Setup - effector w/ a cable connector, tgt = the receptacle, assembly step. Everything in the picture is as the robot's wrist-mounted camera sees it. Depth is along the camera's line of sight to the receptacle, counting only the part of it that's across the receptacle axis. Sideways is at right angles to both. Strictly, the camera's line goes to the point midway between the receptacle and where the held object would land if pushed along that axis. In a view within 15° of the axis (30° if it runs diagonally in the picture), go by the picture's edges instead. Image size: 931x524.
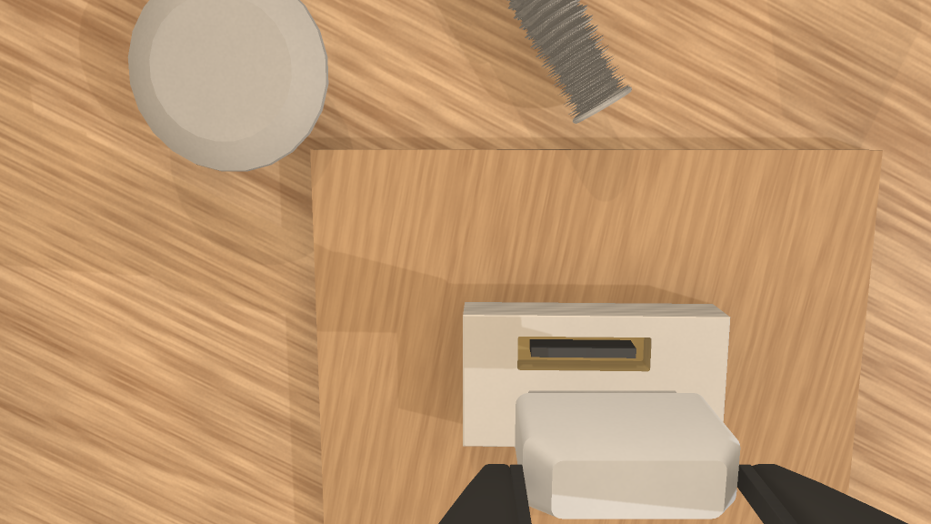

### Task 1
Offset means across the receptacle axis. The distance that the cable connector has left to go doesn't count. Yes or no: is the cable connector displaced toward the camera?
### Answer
No

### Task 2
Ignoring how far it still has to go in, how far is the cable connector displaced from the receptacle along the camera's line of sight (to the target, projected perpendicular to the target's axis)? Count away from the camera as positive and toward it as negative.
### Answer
+6 mm

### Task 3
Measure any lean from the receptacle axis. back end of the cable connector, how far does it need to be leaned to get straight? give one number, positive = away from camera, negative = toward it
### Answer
-3°
